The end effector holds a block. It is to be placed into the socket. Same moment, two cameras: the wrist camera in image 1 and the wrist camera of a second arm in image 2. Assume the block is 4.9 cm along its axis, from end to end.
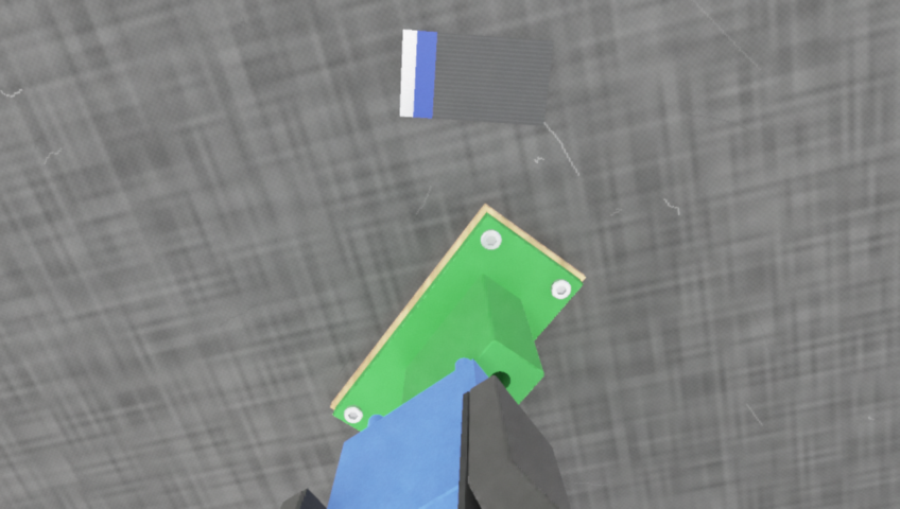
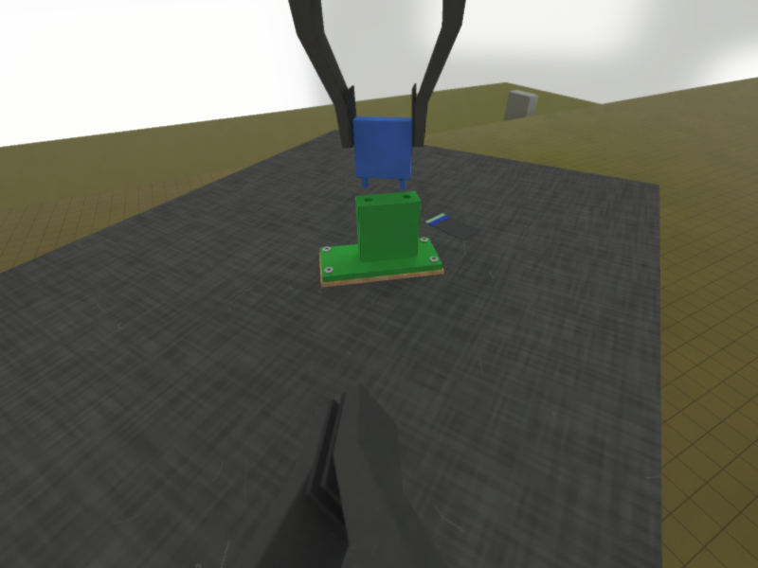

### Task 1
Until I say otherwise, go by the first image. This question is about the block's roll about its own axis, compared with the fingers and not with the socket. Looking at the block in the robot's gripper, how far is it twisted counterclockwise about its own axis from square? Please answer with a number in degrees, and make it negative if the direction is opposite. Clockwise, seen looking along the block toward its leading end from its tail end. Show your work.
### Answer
Across its leading end, its midline runs from (371, 424) to (470, 360)
Square in the fingers, that would run from (371, 424) to (470, 360)
So it's rolled about 0°
=> 0

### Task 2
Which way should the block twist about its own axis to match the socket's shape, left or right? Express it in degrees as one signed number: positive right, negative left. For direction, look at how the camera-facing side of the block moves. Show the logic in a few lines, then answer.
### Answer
Across its leading end, its midline runs from (371, 424) to (470, 360)
Matched to the socket, that would run from (384, 435) to (457, 347)
So it's rolled about 18° right
=> -18

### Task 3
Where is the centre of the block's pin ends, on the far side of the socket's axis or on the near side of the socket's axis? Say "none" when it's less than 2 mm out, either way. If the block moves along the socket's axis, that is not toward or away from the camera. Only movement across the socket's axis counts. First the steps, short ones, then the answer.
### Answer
The first image: leading end at (419, 393), socket at (467, 418)
The second image: leading end at (383, 188), socket at (387, 198)
Let g be the gap along the axis, d the offset away from the first image's camera, and s the offset to the right in the first image
s ≈ -12.4 mm
In the first image it looks -6.9 mm out along the axis: 0.57 g + 0.82 d + 0.06 s = -6.9
In the second image it looks 7.4 mm out along the axis: 0.91 g - 0.31 d - 0.29 s = 7.4
Solving: g = 1.3 mm, d = -8.4 mm
=> Near side
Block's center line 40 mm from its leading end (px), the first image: (411, 505)
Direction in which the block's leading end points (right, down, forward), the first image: [-0.01, -0.34, 0.94]
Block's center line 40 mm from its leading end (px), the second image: (383, 132)
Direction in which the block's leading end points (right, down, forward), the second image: [0.01, 0.78, 0.62]
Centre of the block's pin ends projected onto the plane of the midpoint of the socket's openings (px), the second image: (383, 189)
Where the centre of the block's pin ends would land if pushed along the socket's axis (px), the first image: (420, 390)

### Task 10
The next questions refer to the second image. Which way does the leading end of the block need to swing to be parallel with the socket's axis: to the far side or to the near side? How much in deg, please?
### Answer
0°
